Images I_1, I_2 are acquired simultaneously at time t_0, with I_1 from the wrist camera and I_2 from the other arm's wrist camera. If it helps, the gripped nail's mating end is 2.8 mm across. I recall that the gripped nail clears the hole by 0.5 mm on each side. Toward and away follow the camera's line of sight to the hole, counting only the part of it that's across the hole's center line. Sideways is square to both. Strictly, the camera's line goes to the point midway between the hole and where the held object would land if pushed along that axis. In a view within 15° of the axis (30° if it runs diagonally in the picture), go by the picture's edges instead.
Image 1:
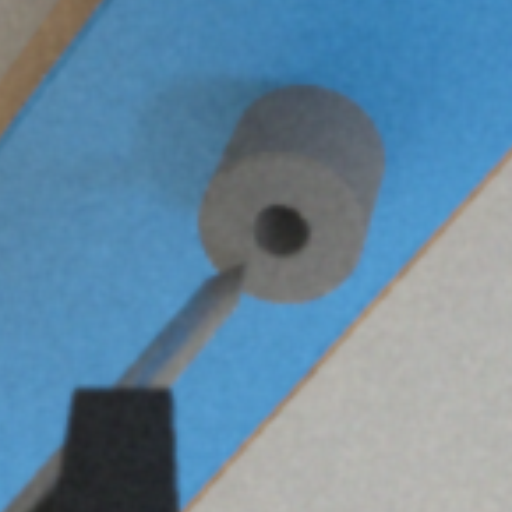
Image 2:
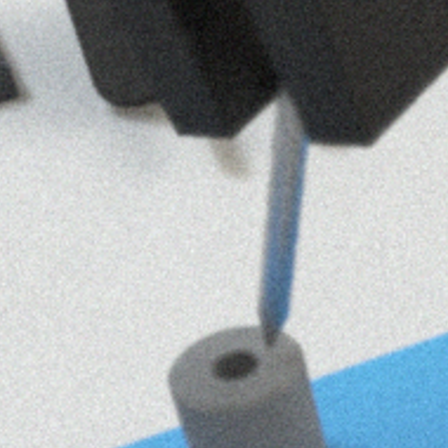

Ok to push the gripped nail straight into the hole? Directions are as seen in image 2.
Not yet. Swing the gripped nail's rear end 15° to the left and 7° away from the viewer, pivoting on its leading end. Shift the gripped nail 3 mm to the left. Then slide it straight in.
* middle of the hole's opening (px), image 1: (279, 231)
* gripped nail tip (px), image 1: (246, 263)
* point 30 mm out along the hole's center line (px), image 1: (192, 467)
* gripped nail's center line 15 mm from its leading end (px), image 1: (145, 382)
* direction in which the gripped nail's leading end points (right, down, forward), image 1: [0.43, -0.47, 0.77]
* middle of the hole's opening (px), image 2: (235, 364)
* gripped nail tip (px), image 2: (269, 348)
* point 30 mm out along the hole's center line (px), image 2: (147, 55)
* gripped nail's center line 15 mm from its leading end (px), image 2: (283, 210)
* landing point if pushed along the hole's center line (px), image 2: (271, 355)
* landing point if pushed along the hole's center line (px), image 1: (248, 258)

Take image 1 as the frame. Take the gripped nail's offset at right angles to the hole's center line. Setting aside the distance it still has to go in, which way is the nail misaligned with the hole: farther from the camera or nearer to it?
Farther

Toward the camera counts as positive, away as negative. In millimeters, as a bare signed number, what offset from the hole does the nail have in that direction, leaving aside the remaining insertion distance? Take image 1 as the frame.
-3

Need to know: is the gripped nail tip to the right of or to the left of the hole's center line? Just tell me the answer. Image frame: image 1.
left

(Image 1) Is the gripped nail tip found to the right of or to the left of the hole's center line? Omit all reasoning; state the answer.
left
